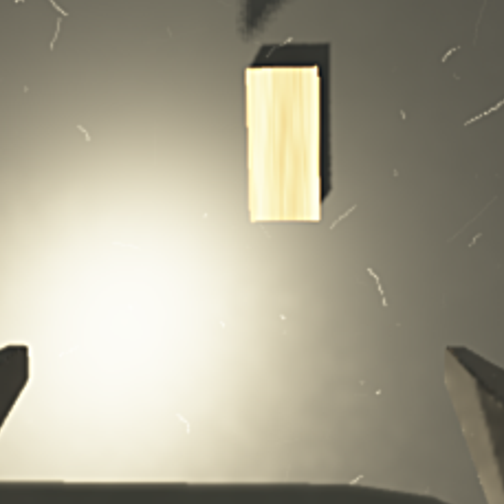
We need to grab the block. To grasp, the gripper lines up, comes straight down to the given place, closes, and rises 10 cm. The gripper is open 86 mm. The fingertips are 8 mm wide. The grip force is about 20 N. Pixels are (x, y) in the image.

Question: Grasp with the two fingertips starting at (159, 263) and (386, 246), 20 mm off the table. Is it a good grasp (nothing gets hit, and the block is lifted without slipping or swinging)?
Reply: No.
